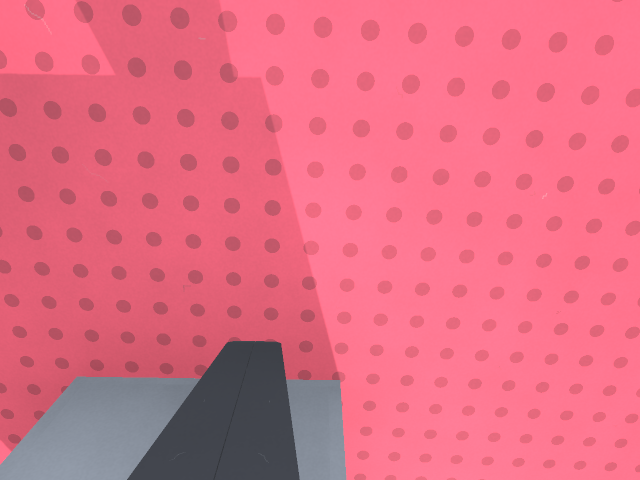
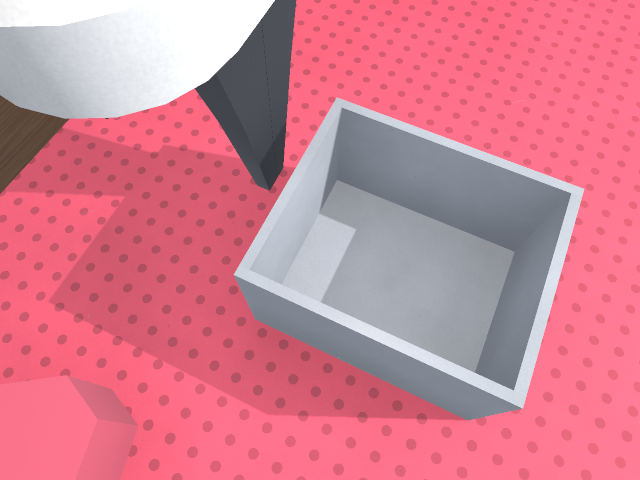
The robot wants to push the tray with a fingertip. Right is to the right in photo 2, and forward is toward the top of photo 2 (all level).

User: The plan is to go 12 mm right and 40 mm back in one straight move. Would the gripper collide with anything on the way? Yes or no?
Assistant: Yes
